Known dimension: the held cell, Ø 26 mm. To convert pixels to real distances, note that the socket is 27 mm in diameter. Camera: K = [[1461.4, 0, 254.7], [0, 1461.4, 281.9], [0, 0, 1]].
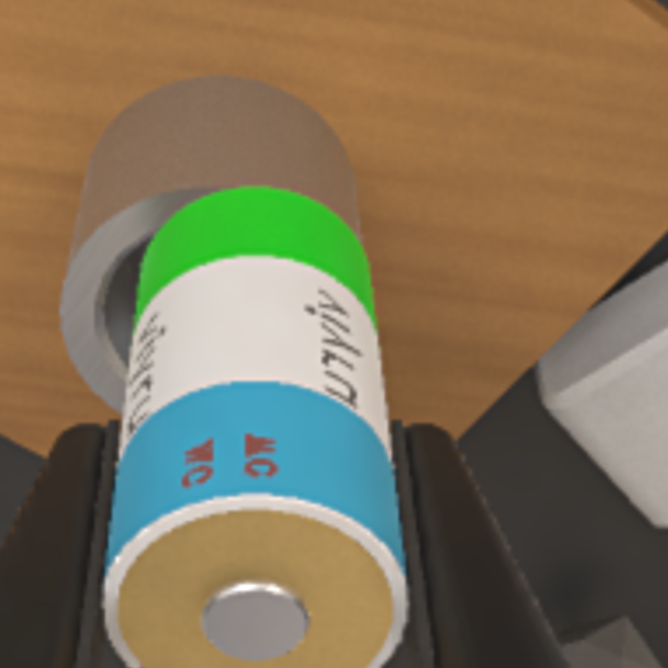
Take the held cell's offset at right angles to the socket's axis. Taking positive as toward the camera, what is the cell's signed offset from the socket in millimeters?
+10.0 mm
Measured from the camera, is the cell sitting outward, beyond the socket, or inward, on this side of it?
Inward
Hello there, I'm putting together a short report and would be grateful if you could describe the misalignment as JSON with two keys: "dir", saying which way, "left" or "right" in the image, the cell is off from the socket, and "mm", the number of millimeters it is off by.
{"dir": "right", "mm": 4.6}
